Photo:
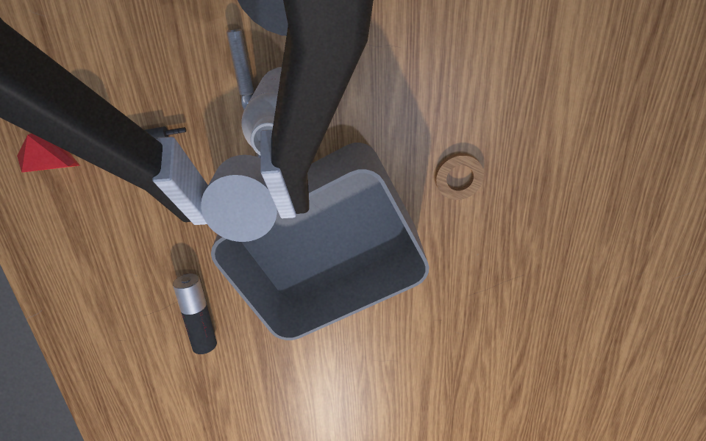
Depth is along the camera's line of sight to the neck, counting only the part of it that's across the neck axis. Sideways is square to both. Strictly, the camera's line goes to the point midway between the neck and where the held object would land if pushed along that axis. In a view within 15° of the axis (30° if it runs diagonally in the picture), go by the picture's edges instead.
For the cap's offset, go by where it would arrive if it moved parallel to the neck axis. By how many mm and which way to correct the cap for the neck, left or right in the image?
2.2 mm right

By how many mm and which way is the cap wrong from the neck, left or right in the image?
2.2 mm left

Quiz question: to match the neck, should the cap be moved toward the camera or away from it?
Away from it

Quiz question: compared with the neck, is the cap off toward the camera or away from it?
Toward it
